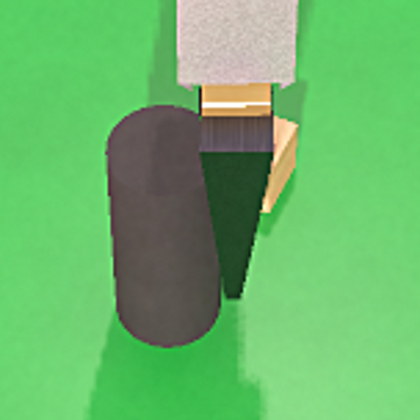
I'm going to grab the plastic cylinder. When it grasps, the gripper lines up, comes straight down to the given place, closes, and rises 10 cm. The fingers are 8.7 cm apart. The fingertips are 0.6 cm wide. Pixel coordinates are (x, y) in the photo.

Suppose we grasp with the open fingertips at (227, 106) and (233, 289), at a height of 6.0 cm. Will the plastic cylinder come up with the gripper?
No.
